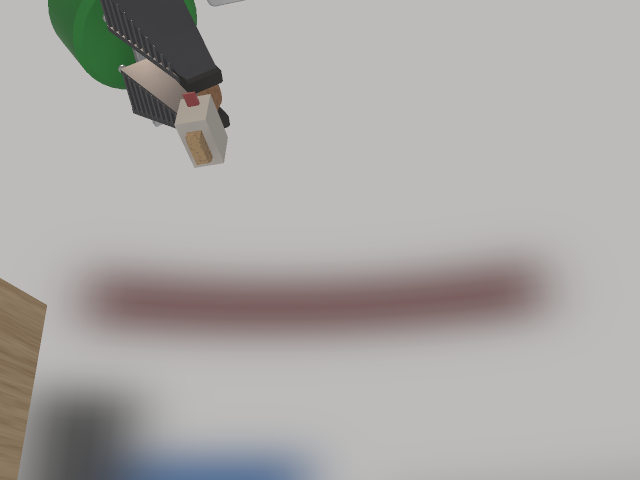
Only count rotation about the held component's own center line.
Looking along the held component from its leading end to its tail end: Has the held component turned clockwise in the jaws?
No

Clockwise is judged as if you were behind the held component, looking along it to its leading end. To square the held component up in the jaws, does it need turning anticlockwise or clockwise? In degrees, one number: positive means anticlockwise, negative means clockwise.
11

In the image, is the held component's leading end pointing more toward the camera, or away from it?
Toward
